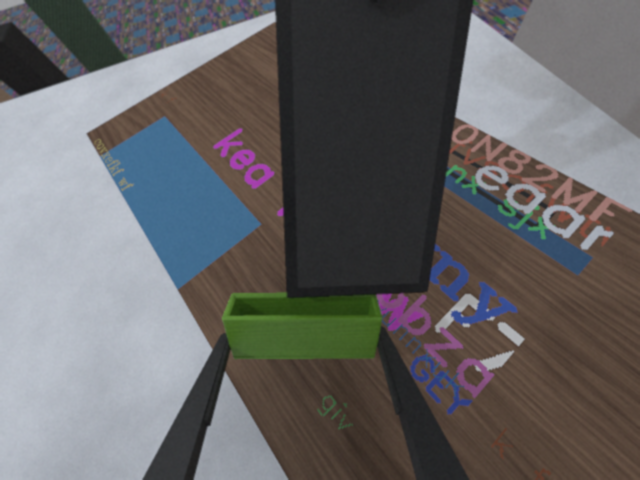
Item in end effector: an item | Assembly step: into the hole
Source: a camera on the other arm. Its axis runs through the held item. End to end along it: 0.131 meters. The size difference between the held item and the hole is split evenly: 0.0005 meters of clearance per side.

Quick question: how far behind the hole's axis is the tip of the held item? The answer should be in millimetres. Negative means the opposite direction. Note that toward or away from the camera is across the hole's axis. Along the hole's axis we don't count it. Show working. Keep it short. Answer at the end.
Leading end at (356, 291), hole at (303, 304)
Gap along the axis ≈ 4.1 mm
Pushed straight in, it lands at (355, 298)
Its miss has a component of 8.2 px away from the viewer
Scale that way ≈ 1.86 px/mm
Offset = 8.2 / 1.86 = 4.4 mm
Final answer: 4.4
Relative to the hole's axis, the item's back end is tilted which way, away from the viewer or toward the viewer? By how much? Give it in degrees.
14° away
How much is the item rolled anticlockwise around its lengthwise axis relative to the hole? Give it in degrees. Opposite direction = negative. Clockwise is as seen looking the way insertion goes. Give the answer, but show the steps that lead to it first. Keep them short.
Across its leading end, its midline runs from (290, 294) to (419, 288)
Matched to the hole, that would run from (290, 291) to (421, 291)
So it's rolled about 4° anticlockwise
Final answer: 4
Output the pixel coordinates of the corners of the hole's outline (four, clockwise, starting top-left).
(235, 296), (371, 295), (376, 313), (228, 314)
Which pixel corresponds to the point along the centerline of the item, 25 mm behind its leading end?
(359, 230)
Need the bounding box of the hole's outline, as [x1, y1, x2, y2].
[228, 295, 376, 314]
